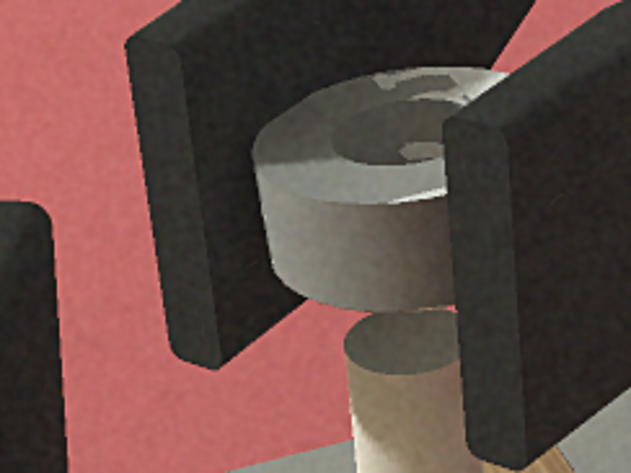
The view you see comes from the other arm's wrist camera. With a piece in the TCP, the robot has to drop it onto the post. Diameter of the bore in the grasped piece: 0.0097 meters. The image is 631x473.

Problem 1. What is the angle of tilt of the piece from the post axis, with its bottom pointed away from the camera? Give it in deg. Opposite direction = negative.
-2
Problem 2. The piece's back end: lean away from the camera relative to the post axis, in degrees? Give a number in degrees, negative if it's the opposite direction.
2
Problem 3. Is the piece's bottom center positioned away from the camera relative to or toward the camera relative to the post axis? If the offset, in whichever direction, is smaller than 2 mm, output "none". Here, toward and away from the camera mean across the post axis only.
Toward
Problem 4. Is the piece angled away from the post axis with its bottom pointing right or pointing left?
Right
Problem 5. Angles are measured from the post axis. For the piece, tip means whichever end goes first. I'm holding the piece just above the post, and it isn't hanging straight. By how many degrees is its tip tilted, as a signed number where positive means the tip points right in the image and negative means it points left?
3°
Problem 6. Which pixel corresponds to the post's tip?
[408, 339]
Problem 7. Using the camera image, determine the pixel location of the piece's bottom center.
[421, 238]
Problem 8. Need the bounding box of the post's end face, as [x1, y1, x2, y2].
[343, 304, 473, 375]
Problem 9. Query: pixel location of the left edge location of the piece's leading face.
[272, 259]
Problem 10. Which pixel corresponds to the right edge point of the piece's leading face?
[570, 218]
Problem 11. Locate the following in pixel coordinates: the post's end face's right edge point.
[473, 333]
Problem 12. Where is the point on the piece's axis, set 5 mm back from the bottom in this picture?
[411, 170]
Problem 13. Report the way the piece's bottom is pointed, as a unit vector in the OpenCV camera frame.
[0.10, 0.87, 0.48]
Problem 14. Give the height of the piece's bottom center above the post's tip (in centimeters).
0.95 cm
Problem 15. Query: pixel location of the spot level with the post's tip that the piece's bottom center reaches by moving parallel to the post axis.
[432, 360]
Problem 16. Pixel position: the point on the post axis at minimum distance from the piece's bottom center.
[397, 218]
